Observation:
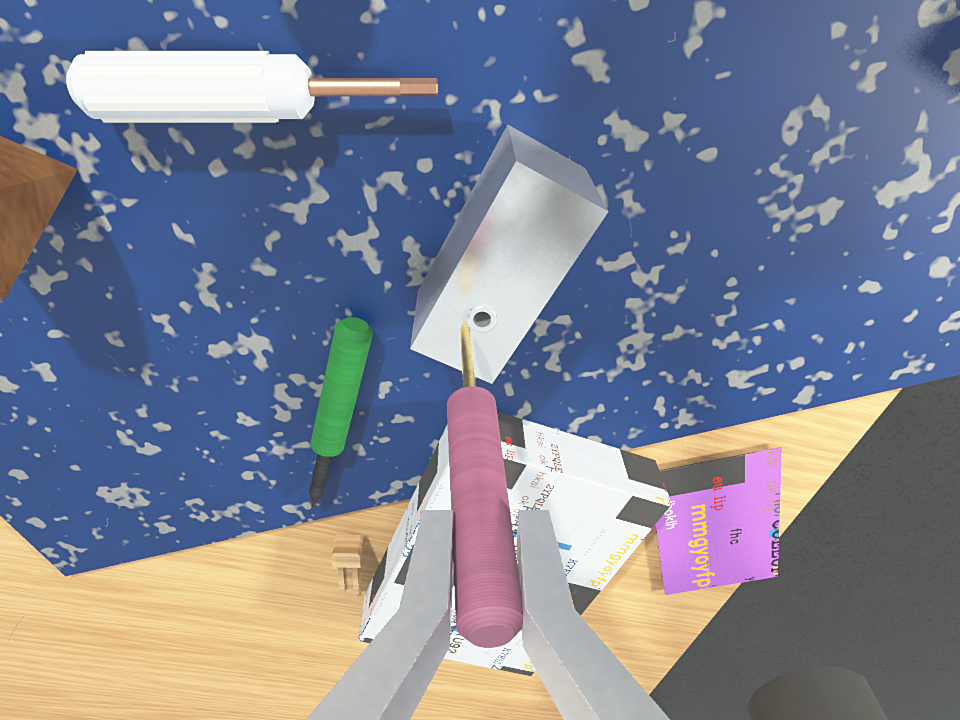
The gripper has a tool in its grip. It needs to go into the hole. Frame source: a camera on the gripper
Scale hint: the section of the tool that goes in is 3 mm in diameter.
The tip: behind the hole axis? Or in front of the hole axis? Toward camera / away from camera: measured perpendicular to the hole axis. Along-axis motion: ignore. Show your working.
Tip at (464,321), hole at (482,319)
Gap along the axis ≈ 6.2 mm
Pushed straight in, it lands at (464,309)
Its miss has a component of 10.0 px toward the viewer
Scale that way ≈ 3.12 px/mm
Offset = 10.0 / 3.12 = 3.2 mm
Answer: in front
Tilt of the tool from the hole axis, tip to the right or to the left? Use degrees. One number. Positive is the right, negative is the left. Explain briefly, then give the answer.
Tip at (464,321)
50 mm back along its center line: (476,460)
If it were straight, that would be at (463,446)
The difference has a component of 11.9 px to the right
At about 4.91 px/mm, that's 11.9 / 4.91 = 2.4 mm
Its tail end leans asin(2.4 / 50) = 3° that way, so its tip points to the left
Answer: -3
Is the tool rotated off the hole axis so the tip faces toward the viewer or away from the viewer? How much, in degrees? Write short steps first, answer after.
Tip at (464,321)
50 mm back along its center line: (476,460)
If it were straight, that would be at (463,446)
The difference has a component of 14.3 px away from the viewer
At about 3.65 px/mm, that's 14.3 / 3.65 = 3.9 mm
Its tail end leans asin(3.9 / 50) = 4° that way, so its tip points toward the viewer
Answer: toward, 4 degrees
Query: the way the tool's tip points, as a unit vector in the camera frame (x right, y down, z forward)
[-0.07, -0.62, 0.78]
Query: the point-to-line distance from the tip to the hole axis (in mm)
5.9 mm
